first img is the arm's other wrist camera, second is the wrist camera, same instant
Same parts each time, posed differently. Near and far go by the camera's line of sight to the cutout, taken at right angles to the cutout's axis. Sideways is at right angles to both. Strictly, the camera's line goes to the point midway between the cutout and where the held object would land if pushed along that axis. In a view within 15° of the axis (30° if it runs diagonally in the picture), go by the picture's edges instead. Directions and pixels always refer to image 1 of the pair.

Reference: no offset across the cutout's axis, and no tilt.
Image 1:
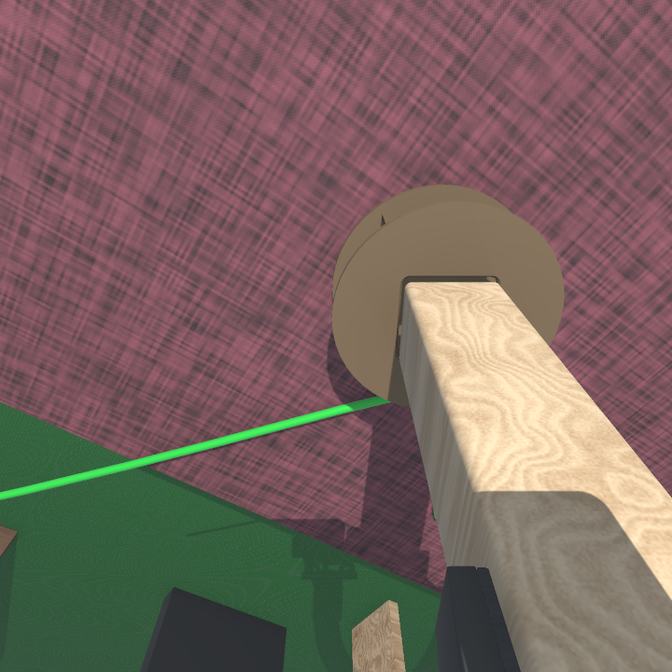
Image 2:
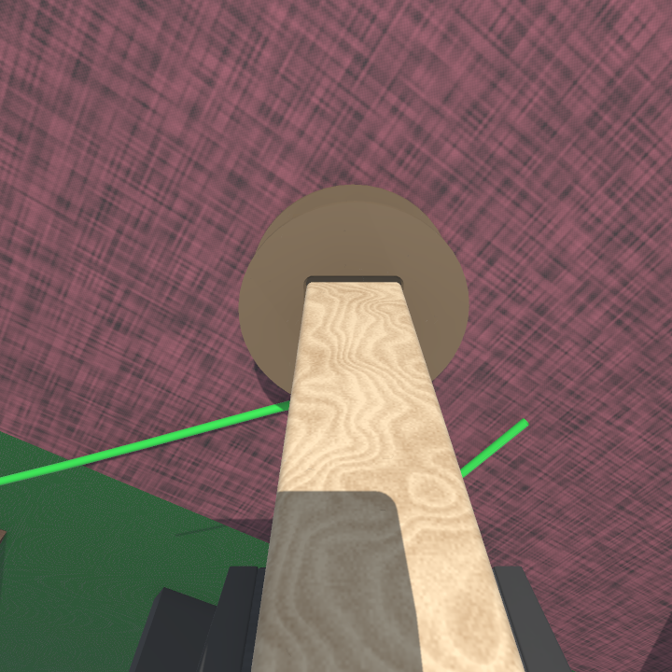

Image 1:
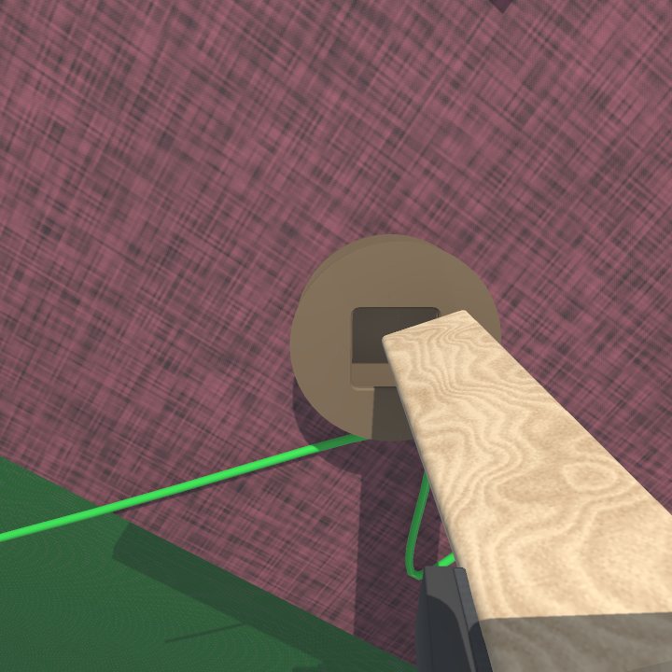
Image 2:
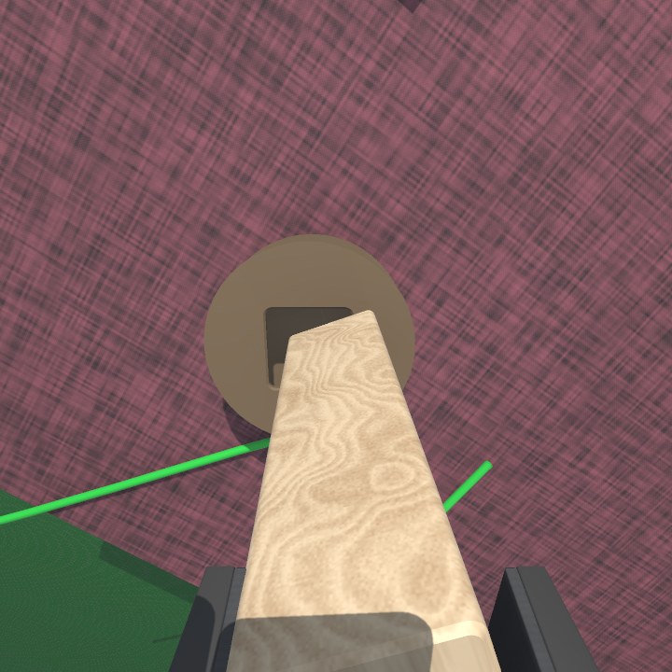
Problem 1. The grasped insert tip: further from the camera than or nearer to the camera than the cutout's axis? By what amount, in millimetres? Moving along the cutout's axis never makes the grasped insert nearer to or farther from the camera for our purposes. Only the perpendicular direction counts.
8.0 mm further
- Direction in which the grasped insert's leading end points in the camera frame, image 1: [-0.03, -0.35, 0.94]
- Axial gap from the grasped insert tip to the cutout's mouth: 12.9 mm

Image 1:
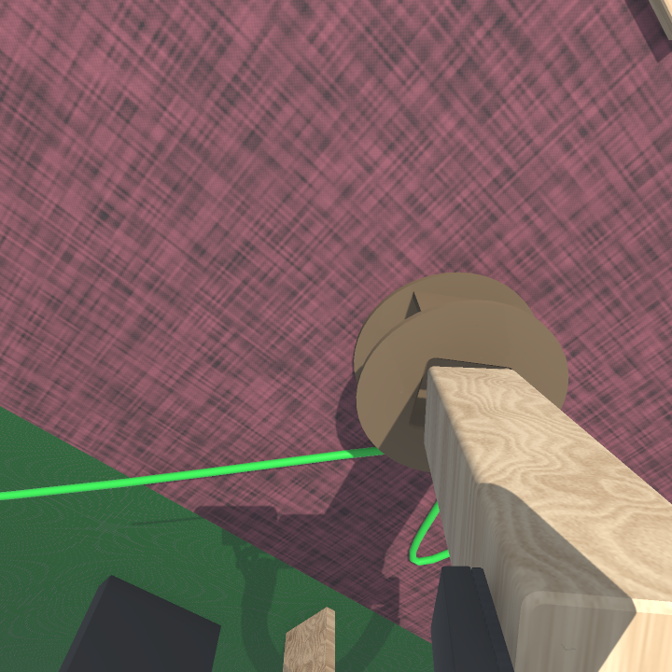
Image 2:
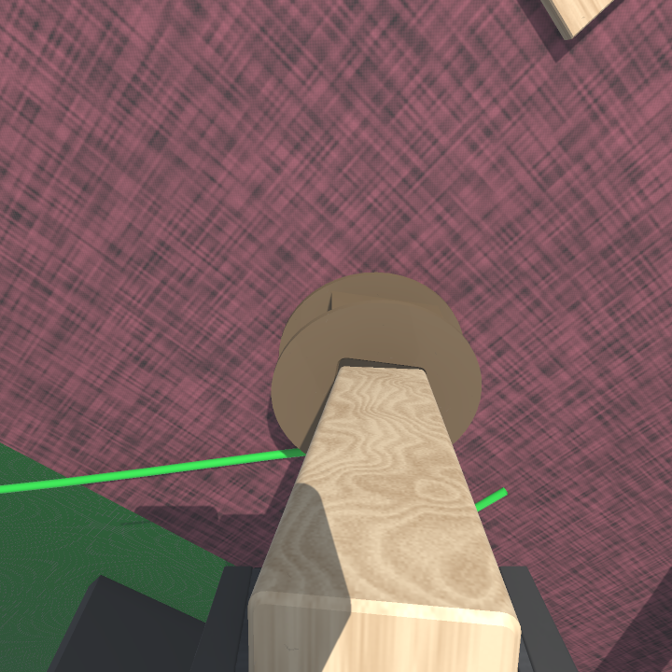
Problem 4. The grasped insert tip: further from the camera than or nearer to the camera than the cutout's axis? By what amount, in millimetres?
0.4 mm nearer
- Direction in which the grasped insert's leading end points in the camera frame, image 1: [0.10, -0.17, 0.98]
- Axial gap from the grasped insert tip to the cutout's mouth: 9.1 mm

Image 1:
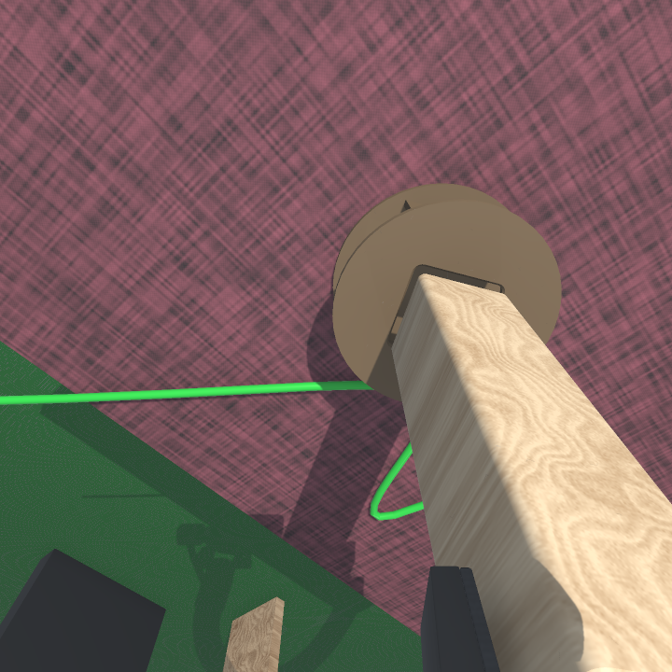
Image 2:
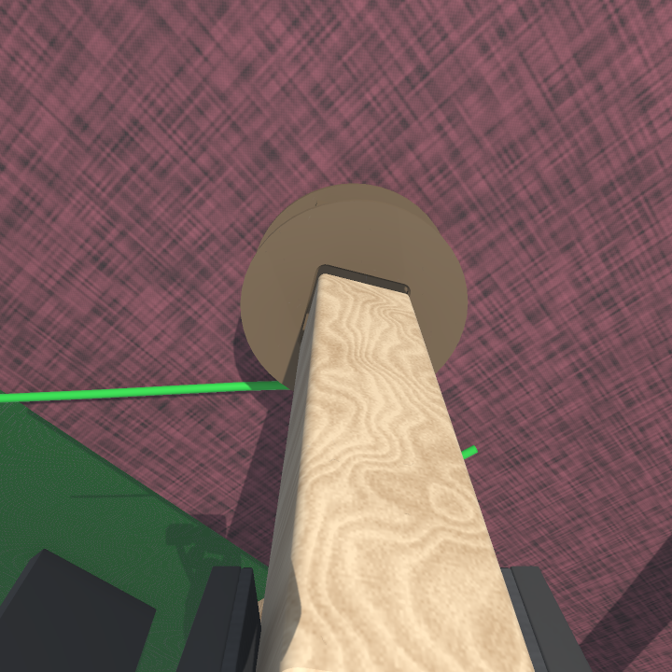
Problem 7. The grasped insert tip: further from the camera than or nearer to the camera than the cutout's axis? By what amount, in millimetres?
0.1 mm further
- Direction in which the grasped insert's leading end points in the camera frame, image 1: [0.00, -0.49, 0.87]
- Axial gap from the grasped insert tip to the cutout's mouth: 5.8 mm
